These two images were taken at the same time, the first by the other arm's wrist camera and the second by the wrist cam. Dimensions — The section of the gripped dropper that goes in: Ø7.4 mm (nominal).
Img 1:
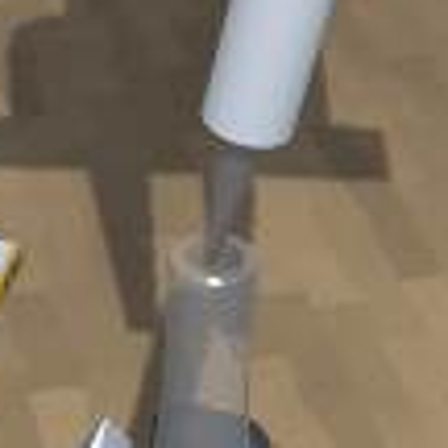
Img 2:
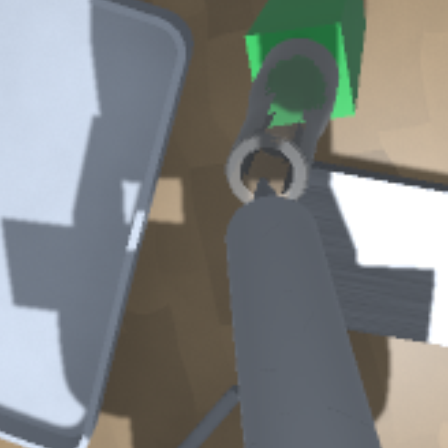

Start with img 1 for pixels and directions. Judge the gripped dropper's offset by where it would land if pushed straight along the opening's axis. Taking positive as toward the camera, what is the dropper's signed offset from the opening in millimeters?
+0.7 mm

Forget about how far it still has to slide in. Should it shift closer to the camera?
No

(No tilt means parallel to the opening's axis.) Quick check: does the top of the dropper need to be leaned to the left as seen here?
Yes.

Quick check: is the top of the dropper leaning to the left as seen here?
No.

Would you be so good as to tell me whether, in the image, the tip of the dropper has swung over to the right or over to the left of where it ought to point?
It has swung 10.0° over to the left.
